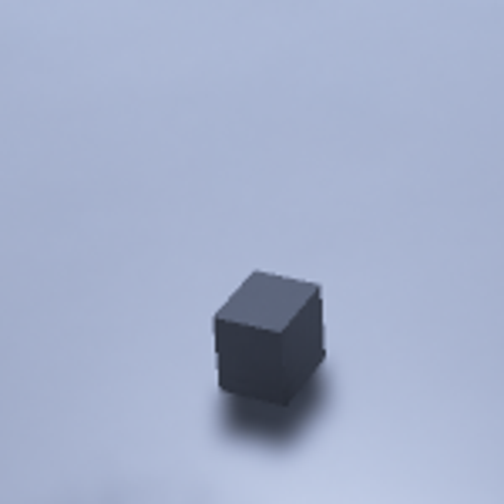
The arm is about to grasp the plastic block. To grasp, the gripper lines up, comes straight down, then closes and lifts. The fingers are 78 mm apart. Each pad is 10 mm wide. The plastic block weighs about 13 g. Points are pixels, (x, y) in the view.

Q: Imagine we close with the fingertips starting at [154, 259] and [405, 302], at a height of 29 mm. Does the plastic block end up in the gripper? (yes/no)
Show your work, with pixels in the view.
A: Way in: clear.
Between the pads: nothing. They close 4 mm short of it.
Answer: no
